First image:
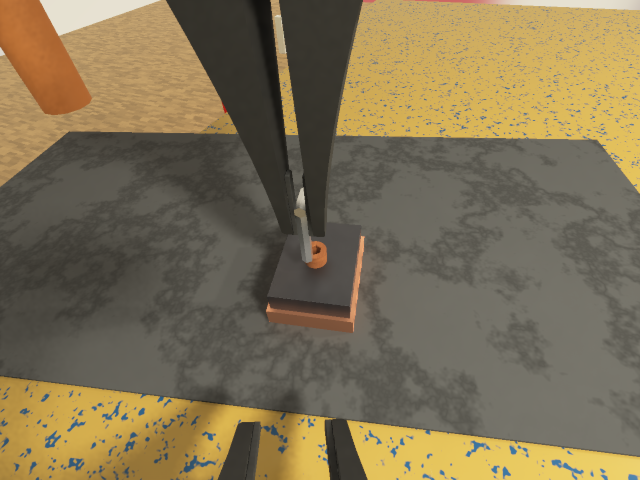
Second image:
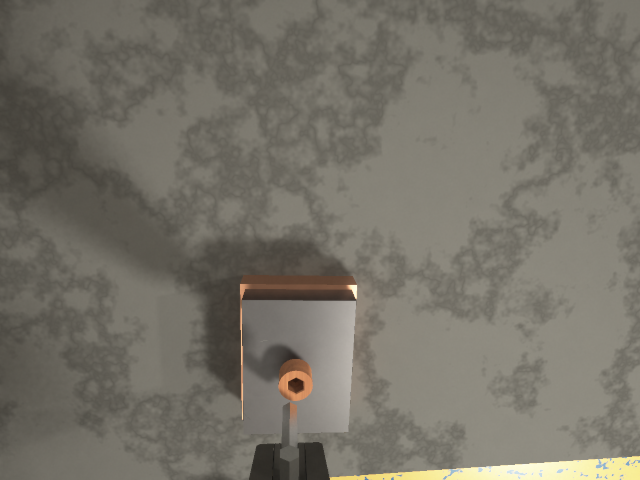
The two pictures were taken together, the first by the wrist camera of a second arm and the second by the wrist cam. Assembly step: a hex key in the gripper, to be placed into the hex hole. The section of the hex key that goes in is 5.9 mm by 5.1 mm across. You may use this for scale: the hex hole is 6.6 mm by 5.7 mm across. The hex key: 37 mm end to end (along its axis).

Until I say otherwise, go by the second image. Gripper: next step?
Move the hex key 2 mm to the right and 8 mm nearer to the camera. Then push it straight in.
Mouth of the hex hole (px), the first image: [314, 249]
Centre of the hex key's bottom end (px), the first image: [307, 259]
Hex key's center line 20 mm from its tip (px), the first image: [304, 231]
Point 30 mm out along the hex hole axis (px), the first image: [310, 206]
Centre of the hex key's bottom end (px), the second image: [289, 408]
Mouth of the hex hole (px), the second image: [295, 385]
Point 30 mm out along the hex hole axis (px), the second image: [296, 448]
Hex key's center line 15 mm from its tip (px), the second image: [289, 438]
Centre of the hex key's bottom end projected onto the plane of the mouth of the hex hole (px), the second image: [289, 405]
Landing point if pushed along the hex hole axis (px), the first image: [308, 261]
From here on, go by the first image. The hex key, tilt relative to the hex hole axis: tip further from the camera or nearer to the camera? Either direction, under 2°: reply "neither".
neither
